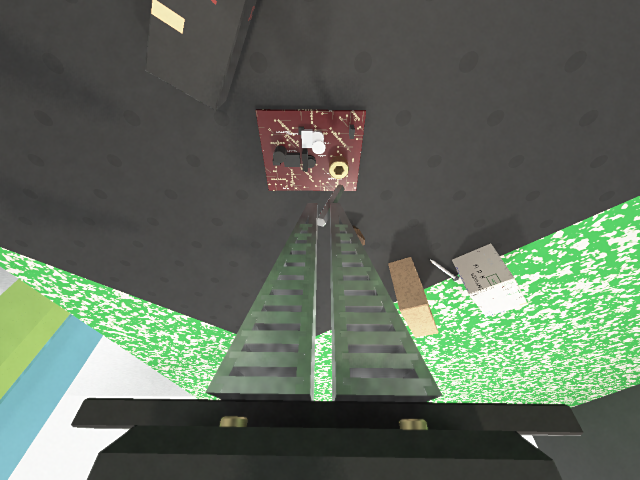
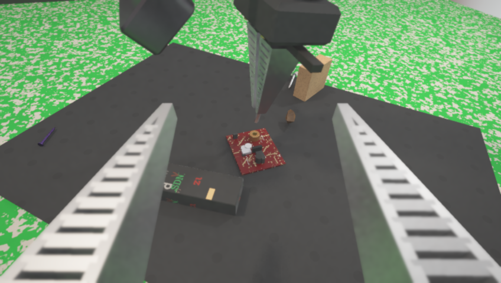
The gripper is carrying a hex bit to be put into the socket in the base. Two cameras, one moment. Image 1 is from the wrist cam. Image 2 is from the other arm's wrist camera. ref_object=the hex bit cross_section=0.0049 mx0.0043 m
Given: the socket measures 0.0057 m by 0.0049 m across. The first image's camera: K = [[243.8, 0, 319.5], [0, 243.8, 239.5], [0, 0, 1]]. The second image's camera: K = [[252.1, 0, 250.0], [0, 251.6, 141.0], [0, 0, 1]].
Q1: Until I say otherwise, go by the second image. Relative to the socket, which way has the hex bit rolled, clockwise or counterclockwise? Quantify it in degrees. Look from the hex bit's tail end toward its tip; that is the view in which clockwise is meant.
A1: Unclear from this view: probably between 25° clockwise and 4° counterclockwise. A closer look or another angle would help.
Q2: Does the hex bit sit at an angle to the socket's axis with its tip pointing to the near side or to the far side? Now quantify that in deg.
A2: 18° to the far side
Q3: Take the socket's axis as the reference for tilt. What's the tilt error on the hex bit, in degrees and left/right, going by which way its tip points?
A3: 7° left
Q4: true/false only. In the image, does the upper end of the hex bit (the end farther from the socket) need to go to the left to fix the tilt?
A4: true
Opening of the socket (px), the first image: [339, 170]
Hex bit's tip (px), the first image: [340, 188]
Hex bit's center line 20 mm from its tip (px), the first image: [328, 209]
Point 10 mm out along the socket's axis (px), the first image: [339, 179]
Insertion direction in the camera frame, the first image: [0.01, -0.70, 0.72]
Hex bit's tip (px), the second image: [256, 121]
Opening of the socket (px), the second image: [254, 133]
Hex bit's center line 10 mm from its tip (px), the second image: [257, 116]
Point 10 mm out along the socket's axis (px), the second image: [255, 126]
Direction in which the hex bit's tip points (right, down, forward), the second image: [-0.16, 0.43, 0.89]
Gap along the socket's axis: 18.0 mm
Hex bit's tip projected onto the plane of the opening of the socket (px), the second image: [254, 133]
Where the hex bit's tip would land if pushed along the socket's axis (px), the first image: [339, 170]
